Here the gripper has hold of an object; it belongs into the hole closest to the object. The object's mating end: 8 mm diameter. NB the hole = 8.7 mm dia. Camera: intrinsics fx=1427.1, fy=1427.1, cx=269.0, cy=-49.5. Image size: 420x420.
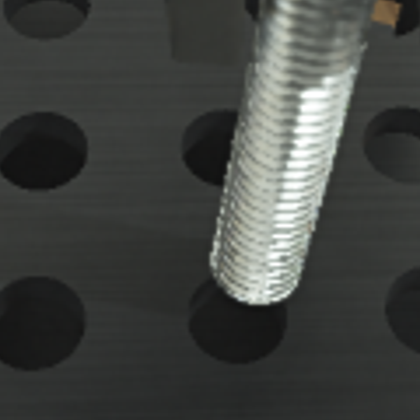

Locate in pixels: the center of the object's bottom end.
(255, 266)
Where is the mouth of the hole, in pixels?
(237, 316)
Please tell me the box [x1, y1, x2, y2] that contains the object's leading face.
[211, 229, 299, 305]
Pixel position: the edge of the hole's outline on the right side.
(287, 324)
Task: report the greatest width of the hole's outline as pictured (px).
101
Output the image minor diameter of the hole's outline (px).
92
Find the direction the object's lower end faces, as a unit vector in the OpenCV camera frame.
[-0.14, 0.71, 0.69]
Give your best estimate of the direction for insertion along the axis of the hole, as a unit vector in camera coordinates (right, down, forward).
[-0.08, 0.66, 0.75]
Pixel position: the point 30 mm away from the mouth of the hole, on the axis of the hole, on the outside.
(264, 118)
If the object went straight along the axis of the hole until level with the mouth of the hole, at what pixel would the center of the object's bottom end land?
(252, 285)
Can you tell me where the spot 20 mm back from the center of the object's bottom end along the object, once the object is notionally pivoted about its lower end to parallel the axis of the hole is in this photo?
(275, 136)
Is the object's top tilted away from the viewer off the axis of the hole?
Yes
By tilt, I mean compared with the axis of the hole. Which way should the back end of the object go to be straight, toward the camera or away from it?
Toward the camera, by 5°.
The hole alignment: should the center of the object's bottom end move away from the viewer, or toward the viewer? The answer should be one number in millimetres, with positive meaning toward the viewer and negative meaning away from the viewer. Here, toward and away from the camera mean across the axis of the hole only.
3.1
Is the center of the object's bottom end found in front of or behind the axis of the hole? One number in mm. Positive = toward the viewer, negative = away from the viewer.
-3.1
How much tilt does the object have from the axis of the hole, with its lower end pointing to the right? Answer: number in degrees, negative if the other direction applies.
-3
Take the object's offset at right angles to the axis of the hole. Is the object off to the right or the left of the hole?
It's off to the right.
